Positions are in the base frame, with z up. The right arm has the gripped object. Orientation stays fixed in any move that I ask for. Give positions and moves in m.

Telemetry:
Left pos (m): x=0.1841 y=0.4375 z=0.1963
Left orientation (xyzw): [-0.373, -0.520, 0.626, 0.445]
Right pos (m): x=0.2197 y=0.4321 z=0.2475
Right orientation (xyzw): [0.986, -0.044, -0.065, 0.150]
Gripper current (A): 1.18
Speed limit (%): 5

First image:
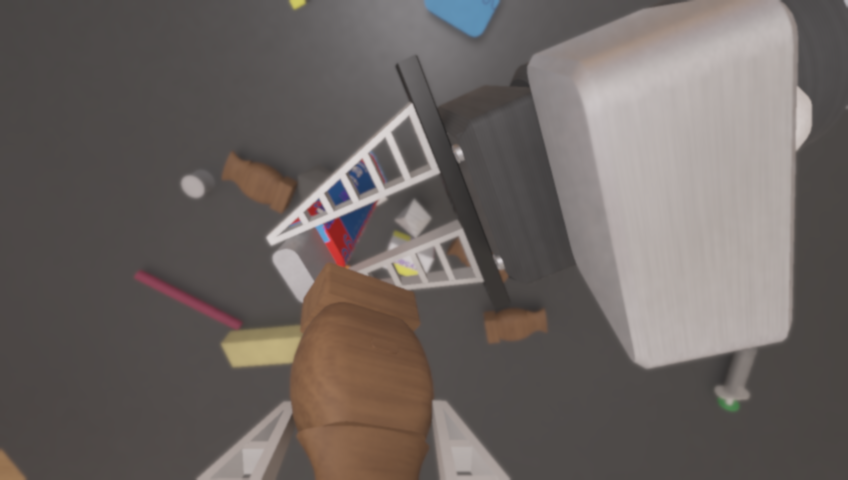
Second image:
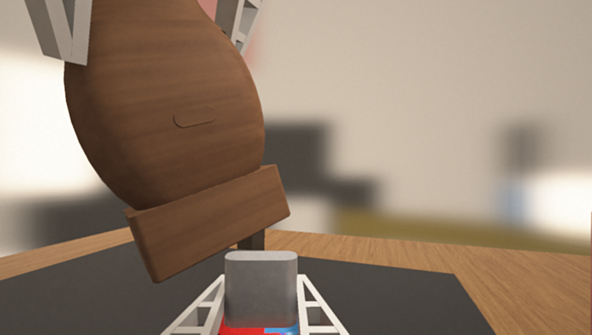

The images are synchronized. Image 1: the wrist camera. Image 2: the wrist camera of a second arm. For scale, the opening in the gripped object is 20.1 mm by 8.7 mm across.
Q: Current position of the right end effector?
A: x=0.2197 y=0.4321 z=0.2475

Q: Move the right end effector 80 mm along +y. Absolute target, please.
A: x=0.2197 y=0.5121 z=0.2475

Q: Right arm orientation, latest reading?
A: [0.986, -0.044, -0.065, 0.150]
